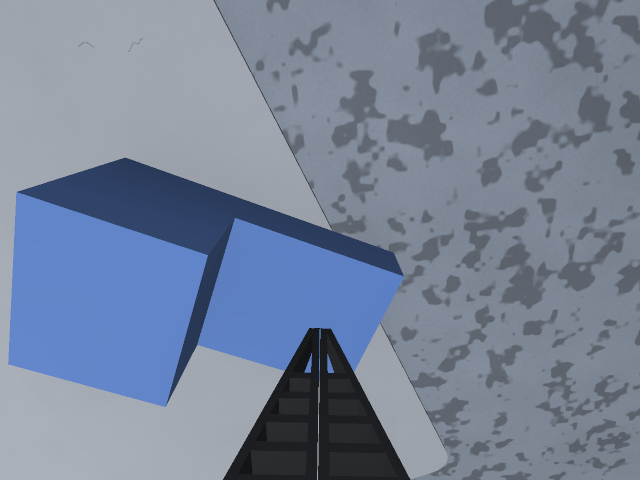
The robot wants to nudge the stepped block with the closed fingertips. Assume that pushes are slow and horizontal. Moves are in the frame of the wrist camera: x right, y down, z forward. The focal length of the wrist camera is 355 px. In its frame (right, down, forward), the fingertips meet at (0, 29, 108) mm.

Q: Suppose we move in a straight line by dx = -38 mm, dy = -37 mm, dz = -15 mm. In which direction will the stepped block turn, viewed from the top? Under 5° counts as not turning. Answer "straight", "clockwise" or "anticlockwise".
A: anticlockwise

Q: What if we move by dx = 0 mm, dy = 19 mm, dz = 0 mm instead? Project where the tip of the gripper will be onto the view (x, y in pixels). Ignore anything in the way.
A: (319, 399)

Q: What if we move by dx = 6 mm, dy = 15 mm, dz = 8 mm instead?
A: (337, 374)
